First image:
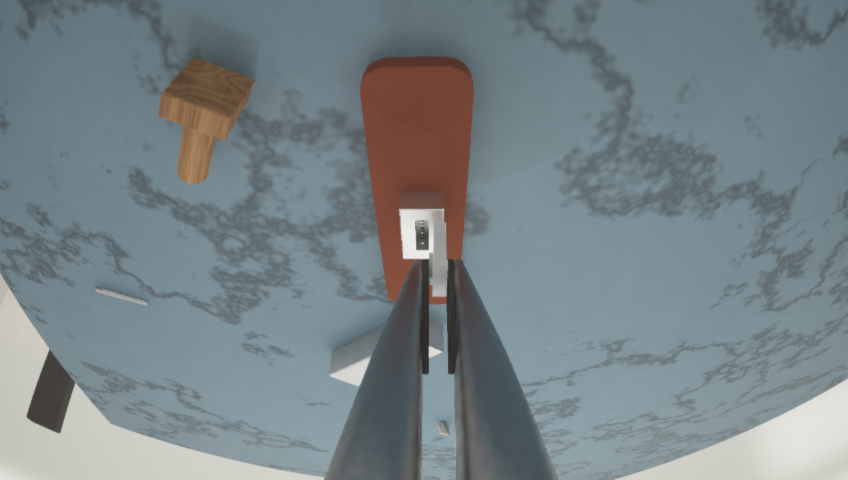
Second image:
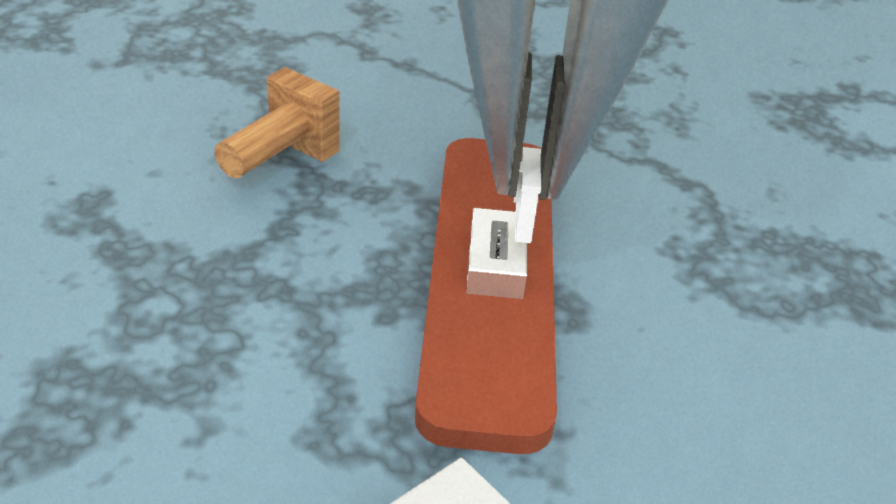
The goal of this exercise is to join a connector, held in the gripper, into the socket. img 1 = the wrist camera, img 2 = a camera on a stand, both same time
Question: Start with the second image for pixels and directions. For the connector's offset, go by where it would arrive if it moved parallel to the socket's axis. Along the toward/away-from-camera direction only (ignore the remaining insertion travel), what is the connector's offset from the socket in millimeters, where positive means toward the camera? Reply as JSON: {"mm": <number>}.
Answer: {"mm": -3.9}
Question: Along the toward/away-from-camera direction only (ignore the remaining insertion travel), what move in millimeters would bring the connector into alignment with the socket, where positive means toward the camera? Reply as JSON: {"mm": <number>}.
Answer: {"mm": 3.9}
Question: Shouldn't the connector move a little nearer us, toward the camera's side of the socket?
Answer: Yes
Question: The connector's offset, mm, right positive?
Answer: 6.1 mm
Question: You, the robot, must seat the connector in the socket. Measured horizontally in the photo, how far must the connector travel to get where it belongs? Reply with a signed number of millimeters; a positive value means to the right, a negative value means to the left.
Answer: -6.1 mm
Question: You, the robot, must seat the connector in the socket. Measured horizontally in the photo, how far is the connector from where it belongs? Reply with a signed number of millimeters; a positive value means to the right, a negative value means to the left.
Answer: +6.1 mm
